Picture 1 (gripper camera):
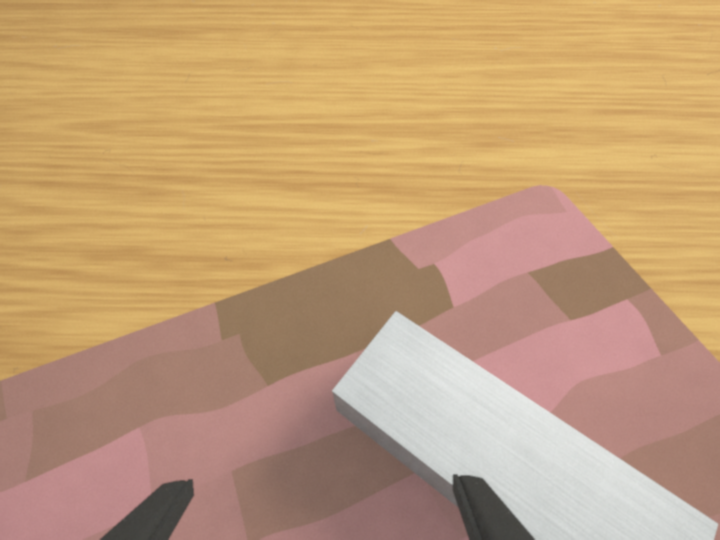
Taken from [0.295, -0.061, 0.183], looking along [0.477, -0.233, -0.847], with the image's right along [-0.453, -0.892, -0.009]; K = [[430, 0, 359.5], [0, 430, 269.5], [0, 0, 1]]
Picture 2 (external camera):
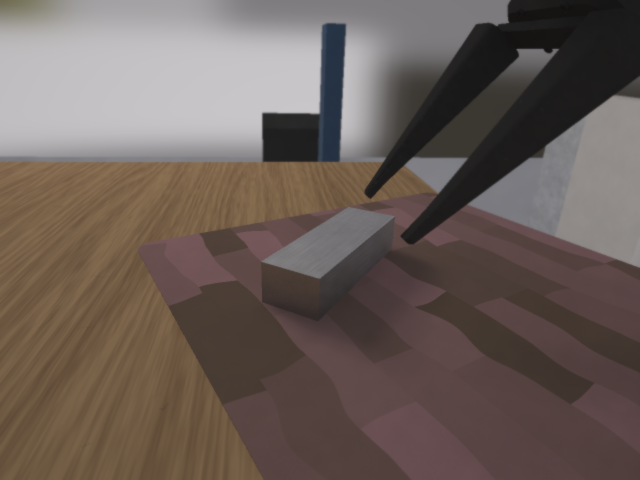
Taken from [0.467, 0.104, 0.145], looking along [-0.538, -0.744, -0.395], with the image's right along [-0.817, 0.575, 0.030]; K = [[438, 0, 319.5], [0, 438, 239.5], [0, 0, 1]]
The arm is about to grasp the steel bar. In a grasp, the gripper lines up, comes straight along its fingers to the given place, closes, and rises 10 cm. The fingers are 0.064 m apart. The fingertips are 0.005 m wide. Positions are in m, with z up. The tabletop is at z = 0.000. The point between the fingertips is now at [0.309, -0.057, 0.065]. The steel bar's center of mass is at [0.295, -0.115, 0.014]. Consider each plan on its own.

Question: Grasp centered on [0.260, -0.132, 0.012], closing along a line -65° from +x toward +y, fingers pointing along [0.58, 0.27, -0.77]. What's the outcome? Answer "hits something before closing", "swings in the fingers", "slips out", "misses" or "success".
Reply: swings in the fingers

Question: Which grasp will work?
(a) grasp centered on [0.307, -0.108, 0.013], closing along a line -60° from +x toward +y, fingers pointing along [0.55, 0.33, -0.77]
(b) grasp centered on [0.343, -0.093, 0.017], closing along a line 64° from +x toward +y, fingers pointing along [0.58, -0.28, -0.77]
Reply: (a)

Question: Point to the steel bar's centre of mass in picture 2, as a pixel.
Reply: [336, 254]

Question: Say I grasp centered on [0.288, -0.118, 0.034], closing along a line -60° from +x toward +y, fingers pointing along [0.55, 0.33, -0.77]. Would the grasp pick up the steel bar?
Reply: No.

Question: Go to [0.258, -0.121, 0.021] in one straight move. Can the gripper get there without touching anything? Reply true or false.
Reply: false

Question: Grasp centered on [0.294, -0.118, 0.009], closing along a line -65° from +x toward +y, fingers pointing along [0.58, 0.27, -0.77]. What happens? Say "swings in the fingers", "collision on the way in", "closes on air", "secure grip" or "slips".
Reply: secure grip

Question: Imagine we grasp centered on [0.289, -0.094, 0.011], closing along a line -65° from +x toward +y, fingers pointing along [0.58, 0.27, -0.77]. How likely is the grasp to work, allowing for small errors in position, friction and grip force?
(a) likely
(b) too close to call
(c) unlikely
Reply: c

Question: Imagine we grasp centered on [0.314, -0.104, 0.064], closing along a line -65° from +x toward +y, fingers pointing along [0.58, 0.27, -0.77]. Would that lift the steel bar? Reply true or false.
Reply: false

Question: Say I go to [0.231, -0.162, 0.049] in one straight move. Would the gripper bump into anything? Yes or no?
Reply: No
